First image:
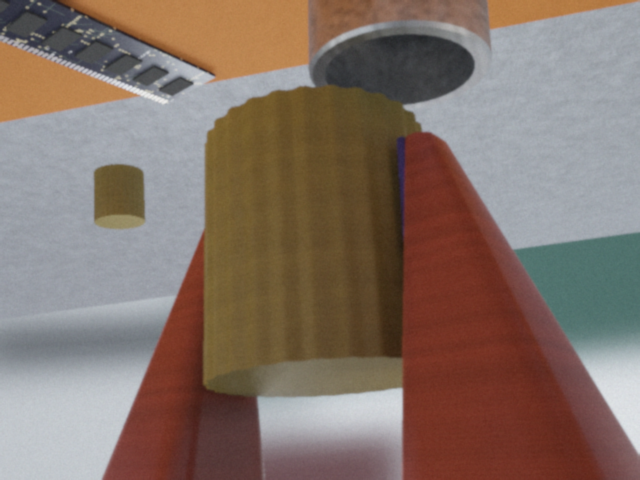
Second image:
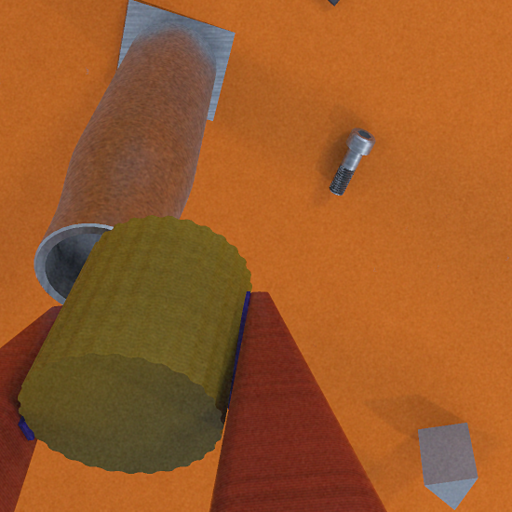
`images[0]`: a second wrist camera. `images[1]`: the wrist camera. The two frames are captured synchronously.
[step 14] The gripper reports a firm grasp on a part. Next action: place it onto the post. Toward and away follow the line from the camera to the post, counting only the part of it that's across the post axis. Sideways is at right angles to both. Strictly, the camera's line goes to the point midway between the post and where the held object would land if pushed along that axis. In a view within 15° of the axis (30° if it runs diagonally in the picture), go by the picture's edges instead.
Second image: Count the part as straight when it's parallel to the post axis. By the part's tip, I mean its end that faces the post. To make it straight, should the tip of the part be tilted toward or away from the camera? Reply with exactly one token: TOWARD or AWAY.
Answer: AWAY
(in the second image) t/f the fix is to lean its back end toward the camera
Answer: true
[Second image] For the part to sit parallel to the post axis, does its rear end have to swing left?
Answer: No
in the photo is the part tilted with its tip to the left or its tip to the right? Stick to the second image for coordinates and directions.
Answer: right
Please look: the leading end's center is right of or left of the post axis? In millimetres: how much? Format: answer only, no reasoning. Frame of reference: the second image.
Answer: Right, 12.8 mm
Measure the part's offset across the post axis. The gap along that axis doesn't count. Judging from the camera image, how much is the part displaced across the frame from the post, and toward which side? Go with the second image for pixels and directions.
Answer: 12.8 mm toward the right
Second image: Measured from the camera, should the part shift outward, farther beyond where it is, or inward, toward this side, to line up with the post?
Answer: Outward
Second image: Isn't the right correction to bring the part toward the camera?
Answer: No
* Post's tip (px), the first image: (399, 73)
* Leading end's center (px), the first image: (314, 146)
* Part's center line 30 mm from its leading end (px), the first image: (327, 372)
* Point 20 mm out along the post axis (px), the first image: (406, 235)
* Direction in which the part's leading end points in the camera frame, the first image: [-0.06, -0.93, 0.35]
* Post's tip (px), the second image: (97, 273)
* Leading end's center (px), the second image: (172, 277)
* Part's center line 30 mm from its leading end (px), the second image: (125, 413)
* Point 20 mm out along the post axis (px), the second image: (70, 347)
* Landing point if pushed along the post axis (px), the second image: (176, 261)
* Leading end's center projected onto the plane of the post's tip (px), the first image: (313, 110)
